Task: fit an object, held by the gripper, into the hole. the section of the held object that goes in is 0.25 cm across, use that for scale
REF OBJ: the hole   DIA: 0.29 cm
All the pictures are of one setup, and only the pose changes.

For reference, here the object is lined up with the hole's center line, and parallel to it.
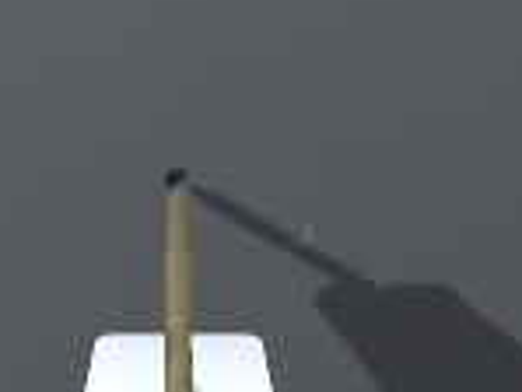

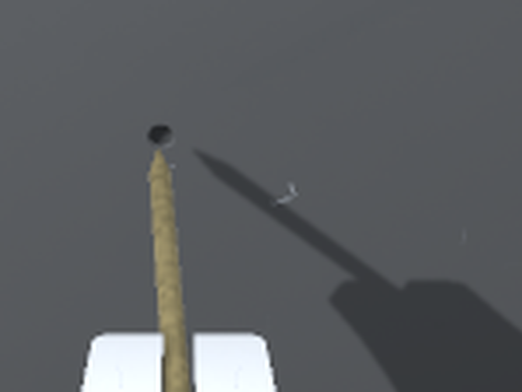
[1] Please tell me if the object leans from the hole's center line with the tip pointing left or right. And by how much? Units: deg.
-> left, 4°
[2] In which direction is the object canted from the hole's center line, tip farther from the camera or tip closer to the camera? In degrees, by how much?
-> closer, 12°
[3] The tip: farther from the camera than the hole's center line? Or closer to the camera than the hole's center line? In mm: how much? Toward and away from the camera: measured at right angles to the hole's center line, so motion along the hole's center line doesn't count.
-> closer, 1.0 mm
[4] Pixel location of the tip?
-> (158, 150)
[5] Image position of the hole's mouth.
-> (161, 136)

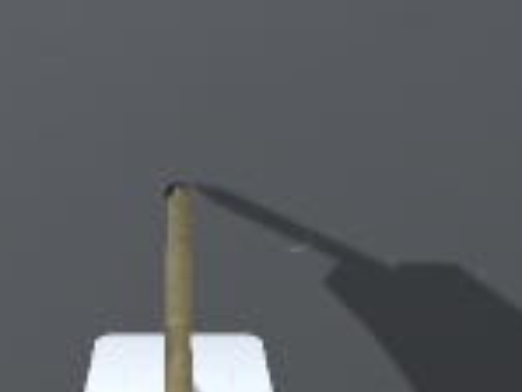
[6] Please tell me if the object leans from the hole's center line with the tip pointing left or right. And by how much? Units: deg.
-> 0°
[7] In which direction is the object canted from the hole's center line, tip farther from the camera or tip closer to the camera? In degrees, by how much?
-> farther, 3°
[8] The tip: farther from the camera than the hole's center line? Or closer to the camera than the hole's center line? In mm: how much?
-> closer, 2.7 mm
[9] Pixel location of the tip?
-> (178, 186)
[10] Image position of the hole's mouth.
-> (178, 193)

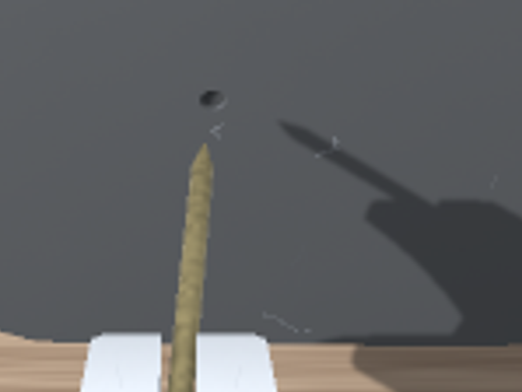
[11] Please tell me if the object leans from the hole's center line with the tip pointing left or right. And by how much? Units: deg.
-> right, 5°
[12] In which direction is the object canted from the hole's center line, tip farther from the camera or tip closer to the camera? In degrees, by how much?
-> 0°
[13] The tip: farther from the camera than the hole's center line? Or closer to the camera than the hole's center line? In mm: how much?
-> closer, 3.3 mm
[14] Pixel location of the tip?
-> (204, 144)
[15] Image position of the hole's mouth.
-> (213, 100)

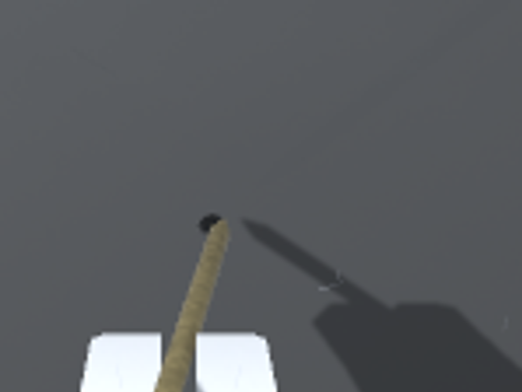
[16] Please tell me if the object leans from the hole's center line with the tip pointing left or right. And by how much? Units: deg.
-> right, 11°
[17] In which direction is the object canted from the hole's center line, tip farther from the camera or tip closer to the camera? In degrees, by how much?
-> farther, 6°
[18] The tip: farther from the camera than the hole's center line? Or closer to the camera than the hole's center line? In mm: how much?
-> closer, 2.5 mm
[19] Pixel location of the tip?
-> (224, 219)
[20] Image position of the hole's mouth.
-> (212, 225)

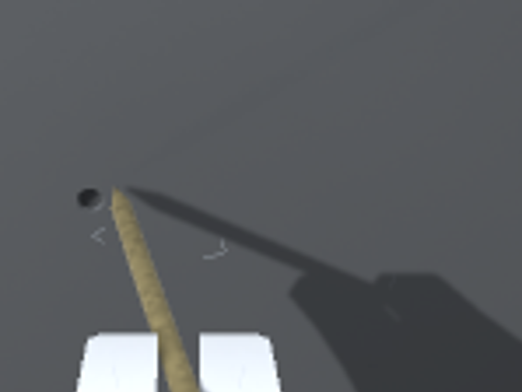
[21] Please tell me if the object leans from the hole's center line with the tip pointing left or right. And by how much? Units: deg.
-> left, 10°
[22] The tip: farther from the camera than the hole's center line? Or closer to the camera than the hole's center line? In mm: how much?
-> closer, 2.7 mm
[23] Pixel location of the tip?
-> (115, 188)
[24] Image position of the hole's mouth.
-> (90, 200)

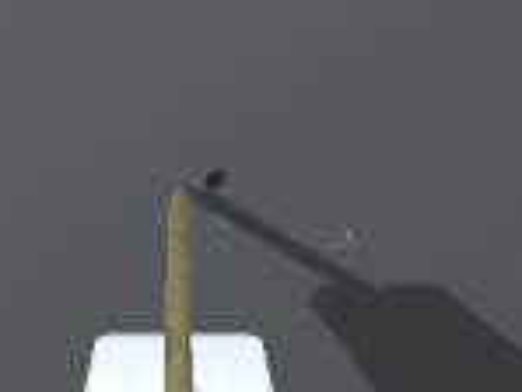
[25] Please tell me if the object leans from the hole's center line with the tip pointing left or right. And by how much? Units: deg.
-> 0°
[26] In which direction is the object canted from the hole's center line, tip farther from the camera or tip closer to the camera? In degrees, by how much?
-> 0°
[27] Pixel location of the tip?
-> (180, 186)
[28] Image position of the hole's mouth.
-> (218, 182)

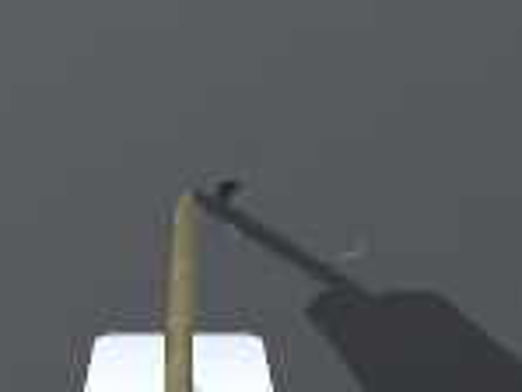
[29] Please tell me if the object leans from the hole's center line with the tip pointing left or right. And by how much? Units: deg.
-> right, 2°
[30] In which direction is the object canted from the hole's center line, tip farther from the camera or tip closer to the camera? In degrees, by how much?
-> 0°
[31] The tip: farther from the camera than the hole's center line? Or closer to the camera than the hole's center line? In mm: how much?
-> closer, 0.8 mm
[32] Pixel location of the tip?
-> (188, 189)
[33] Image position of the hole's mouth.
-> (230, 192)
